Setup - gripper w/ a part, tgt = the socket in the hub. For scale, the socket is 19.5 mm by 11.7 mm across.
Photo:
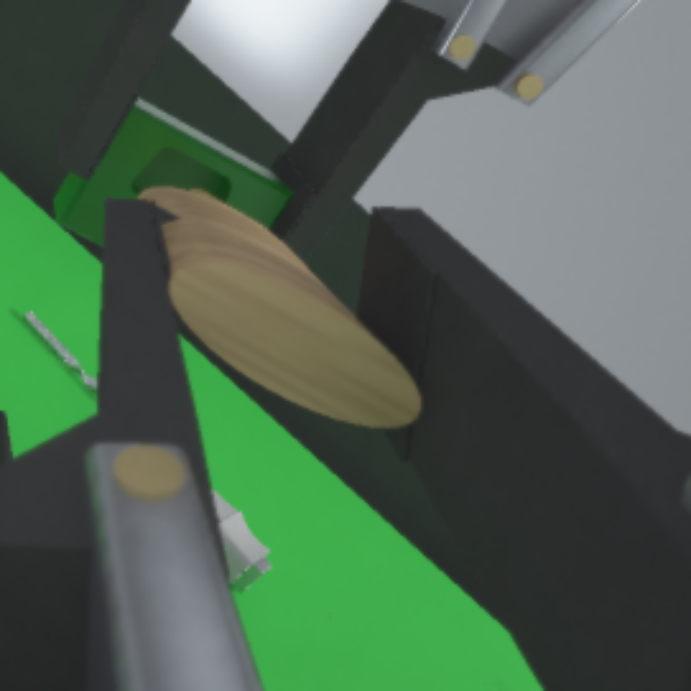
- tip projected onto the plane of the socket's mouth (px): x=185, y=187

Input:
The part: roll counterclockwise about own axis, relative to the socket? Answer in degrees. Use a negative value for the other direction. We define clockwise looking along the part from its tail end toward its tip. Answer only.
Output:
0

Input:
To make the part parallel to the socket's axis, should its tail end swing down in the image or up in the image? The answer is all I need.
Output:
down

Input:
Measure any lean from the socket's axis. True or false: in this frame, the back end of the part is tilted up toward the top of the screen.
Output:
True
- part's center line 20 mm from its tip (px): x=239, y=266
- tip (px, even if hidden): x=215, y=231
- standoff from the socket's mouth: 24 mm
